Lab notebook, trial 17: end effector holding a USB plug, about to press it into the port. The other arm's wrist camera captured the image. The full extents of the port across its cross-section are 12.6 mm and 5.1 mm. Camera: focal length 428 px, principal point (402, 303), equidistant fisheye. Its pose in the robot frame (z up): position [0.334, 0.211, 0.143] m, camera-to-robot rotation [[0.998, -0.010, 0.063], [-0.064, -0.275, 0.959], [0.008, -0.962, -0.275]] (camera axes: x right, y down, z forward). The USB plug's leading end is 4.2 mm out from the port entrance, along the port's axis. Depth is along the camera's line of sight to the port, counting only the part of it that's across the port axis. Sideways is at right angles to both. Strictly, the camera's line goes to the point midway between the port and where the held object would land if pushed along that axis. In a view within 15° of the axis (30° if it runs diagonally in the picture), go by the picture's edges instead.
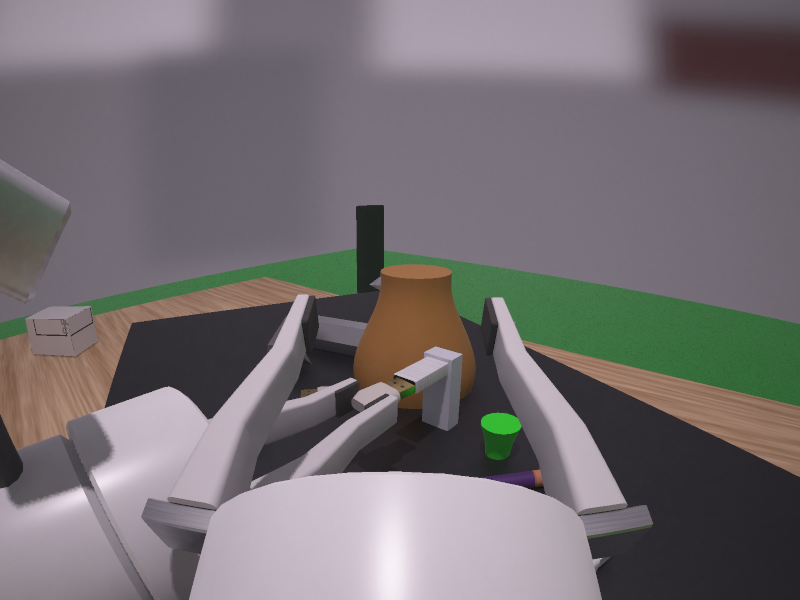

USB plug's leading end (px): (406, 385)
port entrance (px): (404, 384)
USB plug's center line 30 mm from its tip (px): (361, 404)
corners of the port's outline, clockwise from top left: (395, 376), (414, 383), (413, 391), (395, 384)
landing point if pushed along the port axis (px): (411, 382)

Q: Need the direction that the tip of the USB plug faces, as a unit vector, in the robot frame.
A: [0.74, 0.67, -0.01]

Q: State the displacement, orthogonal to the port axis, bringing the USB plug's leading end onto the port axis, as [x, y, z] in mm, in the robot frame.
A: [-3.4, 3.1, -2.5]

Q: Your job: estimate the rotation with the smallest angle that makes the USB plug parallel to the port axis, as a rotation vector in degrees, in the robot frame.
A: [0, 0, 6]

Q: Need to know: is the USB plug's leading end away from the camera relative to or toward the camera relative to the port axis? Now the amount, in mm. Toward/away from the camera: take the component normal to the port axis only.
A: toward, 5.1 mm

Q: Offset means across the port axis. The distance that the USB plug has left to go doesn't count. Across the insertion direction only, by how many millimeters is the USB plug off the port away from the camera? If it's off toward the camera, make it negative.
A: -5.1 mm

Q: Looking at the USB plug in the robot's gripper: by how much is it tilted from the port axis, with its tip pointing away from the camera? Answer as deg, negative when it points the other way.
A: -4.1

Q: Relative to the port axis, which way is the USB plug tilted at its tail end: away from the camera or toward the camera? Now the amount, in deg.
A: away, 4.1 degrees

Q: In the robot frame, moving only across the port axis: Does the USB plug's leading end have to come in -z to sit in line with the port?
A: yes

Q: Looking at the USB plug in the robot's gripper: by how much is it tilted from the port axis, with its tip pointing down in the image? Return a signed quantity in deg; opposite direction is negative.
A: 3.7

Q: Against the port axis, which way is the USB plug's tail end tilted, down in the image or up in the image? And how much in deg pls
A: up, 3.7 degrees
